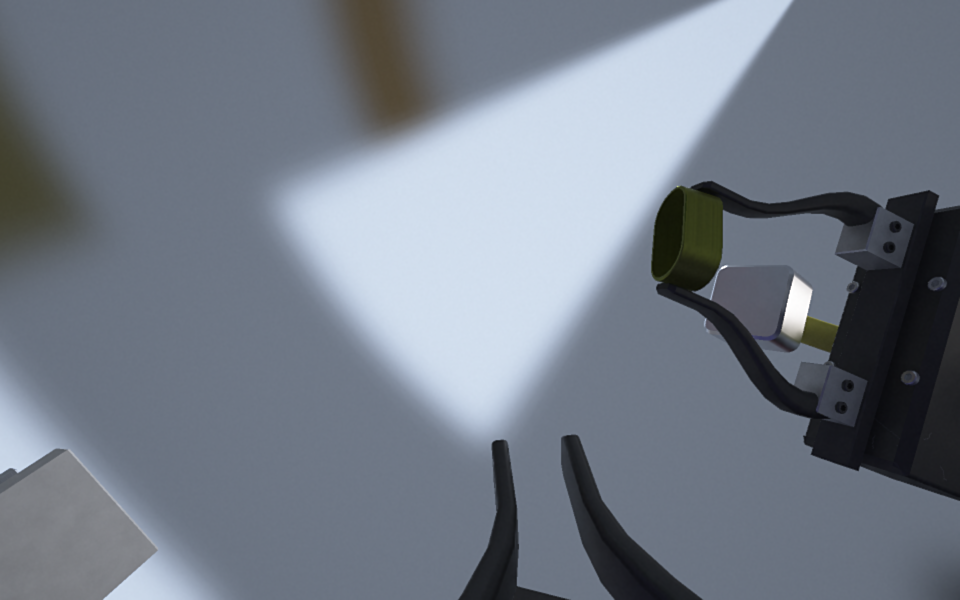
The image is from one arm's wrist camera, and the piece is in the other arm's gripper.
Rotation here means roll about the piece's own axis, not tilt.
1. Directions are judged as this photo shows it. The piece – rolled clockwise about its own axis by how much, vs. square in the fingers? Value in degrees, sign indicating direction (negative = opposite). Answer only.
-19
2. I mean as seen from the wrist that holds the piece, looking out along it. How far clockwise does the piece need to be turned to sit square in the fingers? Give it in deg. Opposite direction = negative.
-19
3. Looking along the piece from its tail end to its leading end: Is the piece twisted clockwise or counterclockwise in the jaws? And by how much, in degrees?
19 degrees clockwise
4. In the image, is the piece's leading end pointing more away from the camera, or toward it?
toward
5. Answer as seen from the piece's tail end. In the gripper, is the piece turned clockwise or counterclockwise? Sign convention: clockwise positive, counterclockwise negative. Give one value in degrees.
+19
